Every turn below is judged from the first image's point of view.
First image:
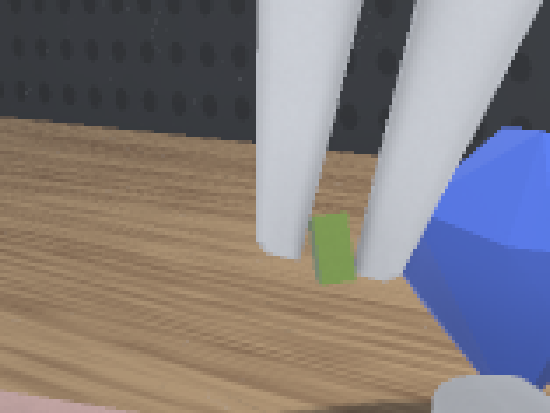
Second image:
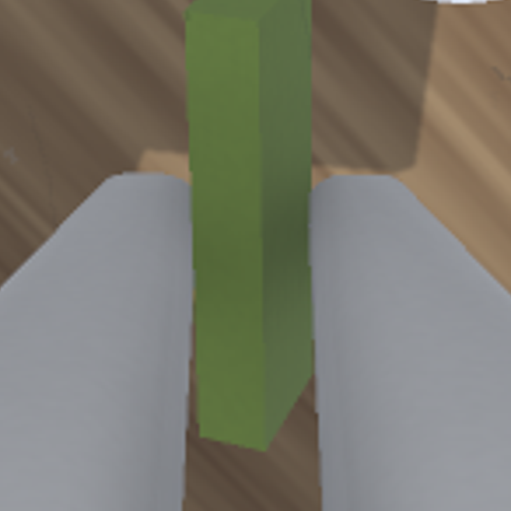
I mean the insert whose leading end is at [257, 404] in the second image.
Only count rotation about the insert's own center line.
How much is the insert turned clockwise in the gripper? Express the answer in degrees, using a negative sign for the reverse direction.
-21
